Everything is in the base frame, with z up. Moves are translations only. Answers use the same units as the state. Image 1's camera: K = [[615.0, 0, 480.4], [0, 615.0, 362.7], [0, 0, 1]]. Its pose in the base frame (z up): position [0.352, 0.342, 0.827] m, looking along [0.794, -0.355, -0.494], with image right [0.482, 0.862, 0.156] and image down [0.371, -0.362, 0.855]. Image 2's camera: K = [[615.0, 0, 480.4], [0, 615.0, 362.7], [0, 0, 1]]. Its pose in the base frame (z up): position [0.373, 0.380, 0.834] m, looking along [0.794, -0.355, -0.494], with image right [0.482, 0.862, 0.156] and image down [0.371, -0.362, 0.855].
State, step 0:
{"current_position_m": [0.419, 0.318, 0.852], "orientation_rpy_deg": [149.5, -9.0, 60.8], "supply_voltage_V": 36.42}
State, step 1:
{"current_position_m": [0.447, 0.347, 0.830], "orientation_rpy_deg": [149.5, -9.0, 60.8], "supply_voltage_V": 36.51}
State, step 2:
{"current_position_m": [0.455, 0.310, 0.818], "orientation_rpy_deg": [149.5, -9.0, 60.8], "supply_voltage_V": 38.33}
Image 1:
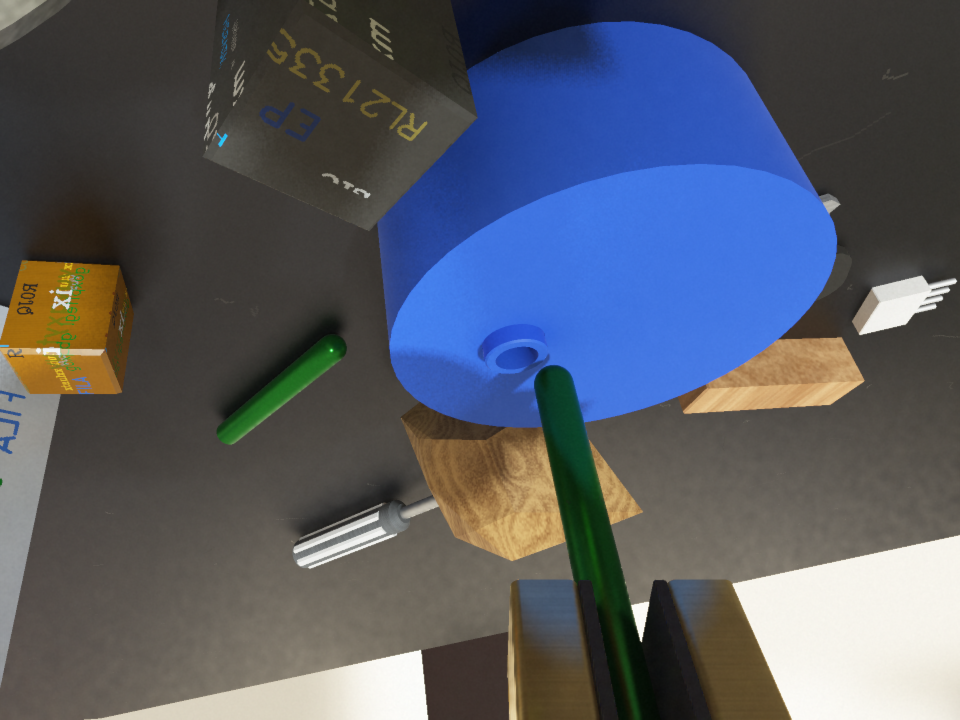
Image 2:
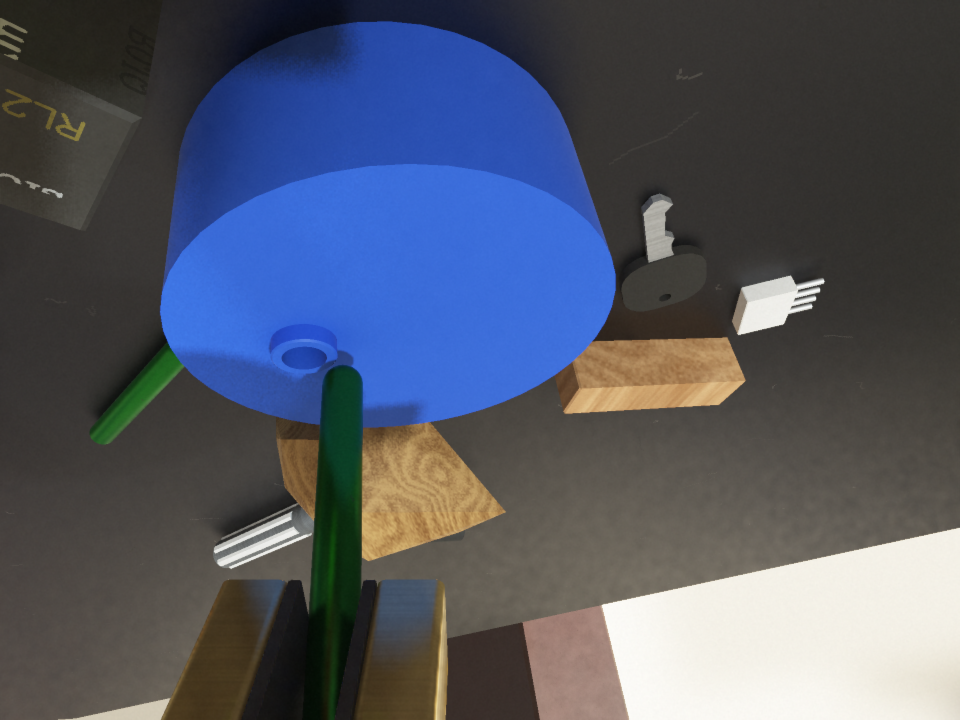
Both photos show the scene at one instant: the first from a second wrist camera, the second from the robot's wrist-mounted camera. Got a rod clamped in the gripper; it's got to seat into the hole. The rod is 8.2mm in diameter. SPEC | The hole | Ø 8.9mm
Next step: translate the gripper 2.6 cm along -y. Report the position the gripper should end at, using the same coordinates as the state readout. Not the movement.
[0.455, 0.284, 0.818]
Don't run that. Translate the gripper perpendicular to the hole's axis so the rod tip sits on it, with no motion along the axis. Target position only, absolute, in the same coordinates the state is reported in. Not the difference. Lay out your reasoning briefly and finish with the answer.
Now at [0.455, 0.310, 0.818]
Move by [-0.007, -0.004, 0.000]
x: 0.455 - 0.007 = 0.448
y: 0.310 - 0.004 = 0.306
z: 0.818 + 0.000 = 0.818
Answer: [0.448, 0.306, 0.818]
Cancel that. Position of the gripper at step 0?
[0.419, 0.318, 0.852]
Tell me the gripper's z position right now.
0.818
